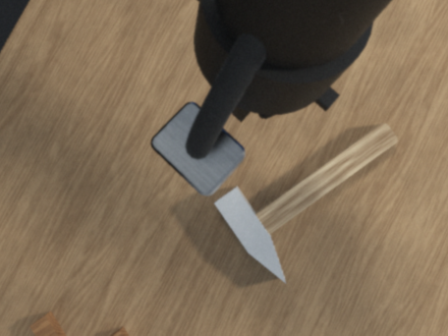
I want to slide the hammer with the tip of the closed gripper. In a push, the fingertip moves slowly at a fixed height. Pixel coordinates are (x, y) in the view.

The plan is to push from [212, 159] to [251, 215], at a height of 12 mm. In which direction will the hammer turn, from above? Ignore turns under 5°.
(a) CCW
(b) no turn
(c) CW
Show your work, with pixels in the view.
In the view, it goes mostly down.
The center of mass is at [256, 223].
The push's line passes through the center of mass.
Pushing down, through the center of mass, slides it with almost no turn.
Answer: b
